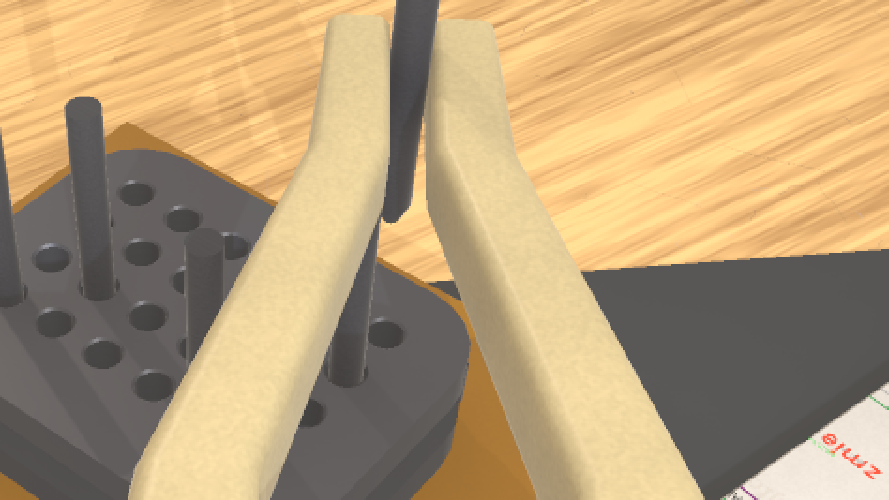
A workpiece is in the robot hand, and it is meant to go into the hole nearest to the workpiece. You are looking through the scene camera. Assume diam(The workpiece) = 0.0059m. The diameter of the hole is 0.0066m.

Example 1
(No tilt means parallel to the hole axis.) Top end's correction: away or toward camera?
away
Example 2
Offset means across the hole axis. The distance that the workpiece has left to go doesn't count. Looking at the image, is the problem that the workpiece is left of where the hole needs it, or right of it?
It's left of it.
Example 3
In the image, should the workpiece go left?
No
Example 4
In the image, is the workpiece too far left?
Yes
